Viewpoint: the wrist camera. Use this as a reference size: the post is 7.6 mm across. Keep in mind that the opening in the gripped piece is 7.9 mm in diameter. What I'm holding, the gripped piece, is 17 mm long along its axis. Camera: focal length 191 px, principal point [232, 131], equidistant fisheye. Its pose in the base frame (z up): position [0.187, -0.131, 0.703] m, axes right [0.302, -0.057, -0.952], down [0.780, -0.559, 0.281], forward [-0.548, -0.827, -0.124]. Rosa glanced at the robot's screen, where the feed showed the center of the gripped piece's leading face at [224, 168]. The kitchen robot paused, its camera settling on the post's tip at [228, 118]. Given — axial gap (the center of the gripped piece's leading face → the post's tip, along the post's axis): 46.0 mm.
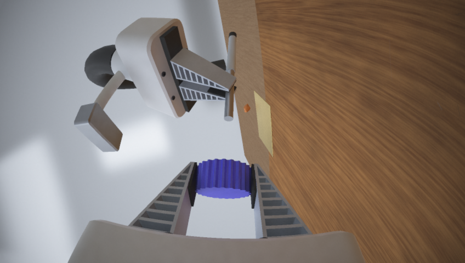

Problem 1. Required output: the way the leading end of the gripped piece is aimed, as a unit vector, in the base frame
[-0.94, 0.06, -0.33]
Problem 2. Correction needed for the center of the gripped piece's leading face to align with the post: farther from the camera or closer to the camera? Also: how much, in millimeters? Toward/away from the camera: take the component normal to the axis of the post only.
farther, 9.8 mm
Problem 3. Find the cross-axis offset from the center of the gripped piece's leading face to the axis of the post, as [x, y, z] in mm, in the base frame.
[-0.4, -9.9, -0.5]
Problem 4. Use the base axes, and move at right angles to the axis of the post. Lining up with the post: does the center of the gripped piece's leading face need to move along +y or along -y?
-y
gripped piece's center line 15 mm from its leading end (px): [223, 191]
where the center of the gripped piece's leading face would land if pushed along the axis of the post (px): [227, 111]
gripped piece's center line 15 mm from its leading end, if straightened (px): [223, 191]
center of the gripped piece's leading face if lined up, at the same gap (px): [226, 173]
